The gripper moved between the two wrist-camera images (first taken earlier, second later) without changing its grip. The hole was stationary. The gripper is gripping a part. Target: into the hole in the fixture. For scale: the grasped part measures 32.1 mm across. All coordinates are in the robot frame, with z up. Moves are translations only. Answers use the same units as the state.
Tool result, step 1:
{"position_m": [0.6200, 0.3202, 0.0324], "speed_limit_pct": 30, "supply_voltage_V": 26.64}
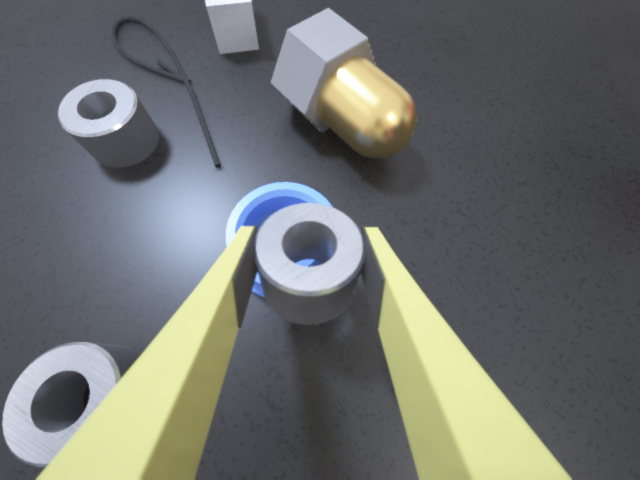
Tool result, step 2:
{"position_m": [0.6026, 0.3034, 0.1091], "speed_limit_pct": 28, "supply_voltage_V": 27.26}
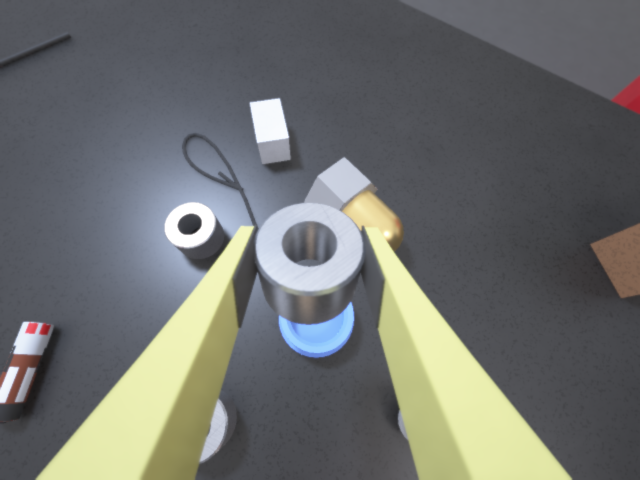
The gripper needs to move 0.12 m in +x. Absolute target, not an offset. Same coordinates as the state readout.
[0.7226, 0.3034, 0.1091]
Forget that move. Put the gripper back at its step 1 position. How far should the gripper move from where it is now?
[0.0174, 0.0168, -0.0767]
